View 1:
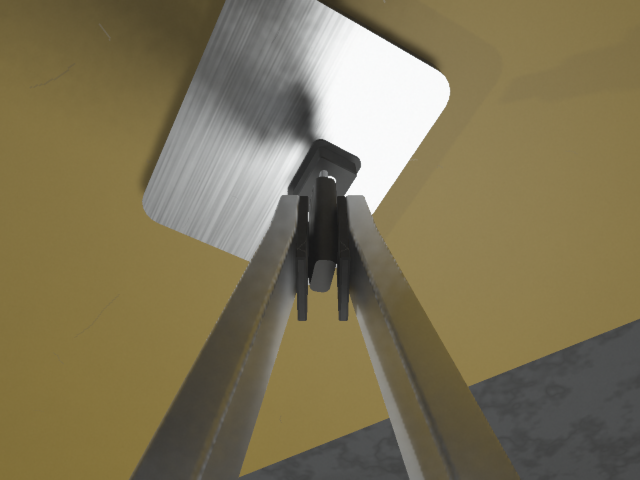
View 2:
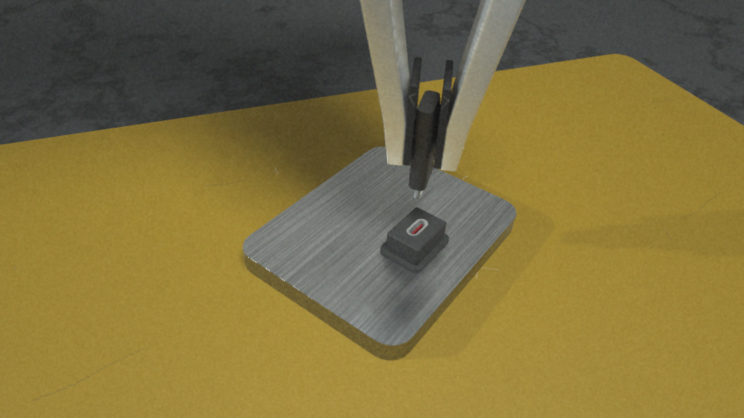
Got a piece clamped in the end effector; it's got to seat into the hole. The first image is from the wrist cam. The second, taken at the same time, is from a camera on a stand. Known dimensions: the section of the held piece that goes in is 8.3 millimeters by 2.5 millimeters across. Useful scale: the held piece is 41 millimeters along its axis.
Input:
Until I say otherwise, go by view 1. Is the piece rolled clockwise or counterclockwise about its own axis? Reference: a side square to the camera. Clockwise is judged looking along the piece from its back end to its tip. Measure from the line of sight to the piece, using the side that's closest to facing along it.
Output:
Clockwise

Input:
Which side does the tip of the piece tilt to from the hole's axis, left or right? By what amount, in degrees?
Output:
Right, 2°

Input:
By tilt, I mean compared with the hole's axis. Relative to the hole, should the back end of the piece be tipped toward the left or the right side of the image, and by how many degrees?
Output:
Toward the right side, 2 degrees

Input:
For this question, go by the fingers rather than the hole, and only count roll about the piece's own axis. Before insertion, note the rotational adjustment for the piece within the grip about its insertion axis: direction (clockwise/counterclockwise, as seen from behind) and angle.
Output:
Counterclockwise, 10°

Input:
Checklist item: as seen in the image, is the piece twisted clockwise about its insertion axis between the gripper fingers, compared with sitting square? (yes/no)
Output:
Yes

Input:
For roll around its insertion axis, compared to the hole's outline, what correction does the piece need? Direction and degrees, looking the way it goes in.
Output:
Clockwise 18°

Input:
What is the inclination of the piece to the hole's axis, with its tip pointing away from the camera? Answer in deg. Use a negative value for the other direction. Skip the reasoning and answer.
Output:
-9

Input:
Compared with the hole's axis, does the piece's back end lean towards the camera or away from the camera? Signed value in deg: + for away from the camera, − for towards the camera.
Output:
9

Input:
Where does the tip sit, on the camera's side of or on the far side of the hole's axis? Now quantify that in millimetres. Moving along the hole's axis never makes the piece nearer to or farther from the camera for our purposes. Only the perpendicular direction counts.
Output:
Camera's side, 8.3 mm

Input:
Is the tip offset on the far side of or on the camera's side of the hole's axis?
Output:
Camera's side
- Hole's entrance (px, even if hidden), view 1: (324, 189)
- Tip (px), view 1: (322, 180)
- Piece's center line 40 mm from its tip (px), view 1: (322, 274)
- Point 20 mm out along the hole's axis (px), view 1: (326, 220)
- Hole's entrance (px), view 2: (417, 227)
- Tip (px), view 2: (419, 191)
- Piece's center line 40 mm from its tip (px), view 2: (428, 103)
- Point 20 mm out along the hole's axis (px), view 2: (423, 184)
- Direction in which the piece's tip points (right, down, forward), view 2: [0.00, 0.65, 0.76]
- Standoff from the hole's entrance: 10.2 mm
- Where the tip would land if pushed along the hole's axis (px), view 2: (416, 212)
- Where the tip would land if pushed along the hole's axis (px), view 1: (321, 166)
